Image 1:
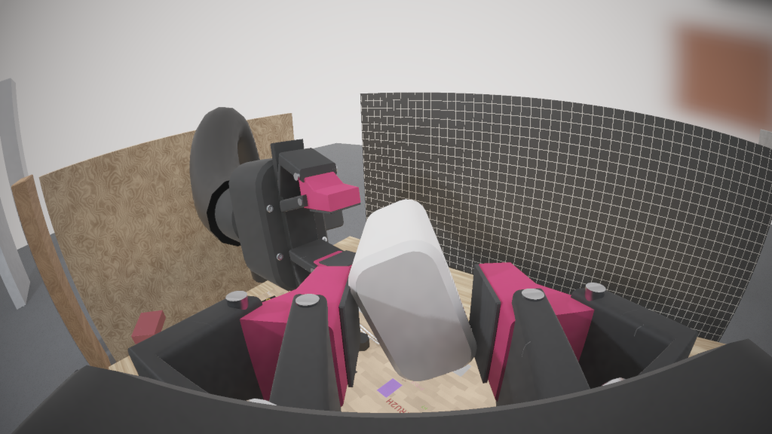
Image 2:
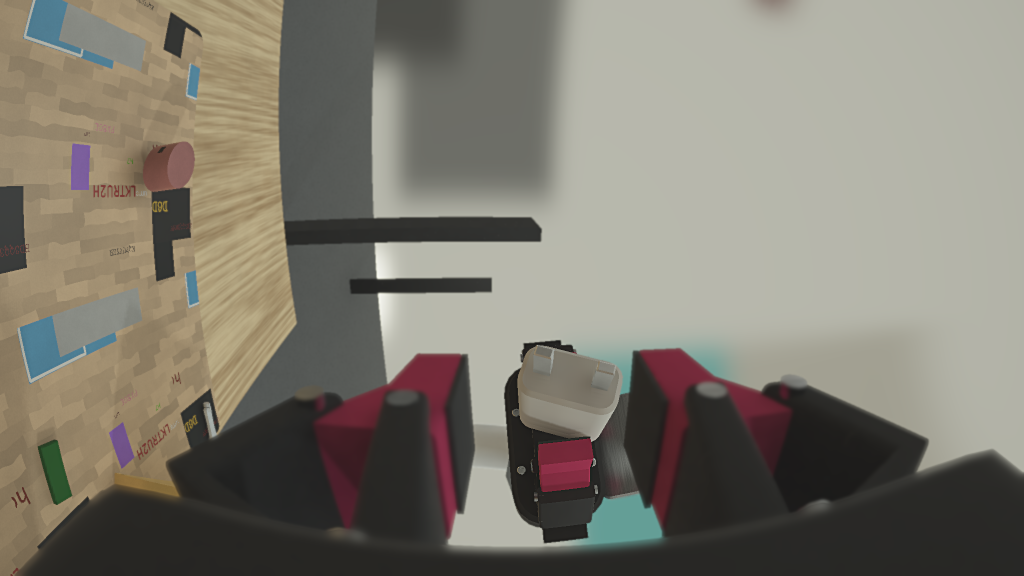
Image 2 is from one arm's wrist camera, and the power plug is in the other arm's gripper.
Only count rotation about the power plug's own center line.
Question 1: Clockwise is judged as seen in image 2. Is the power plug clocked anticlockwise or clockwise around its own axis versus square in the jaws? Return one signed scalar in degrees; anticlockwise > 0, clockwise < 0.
-22.2
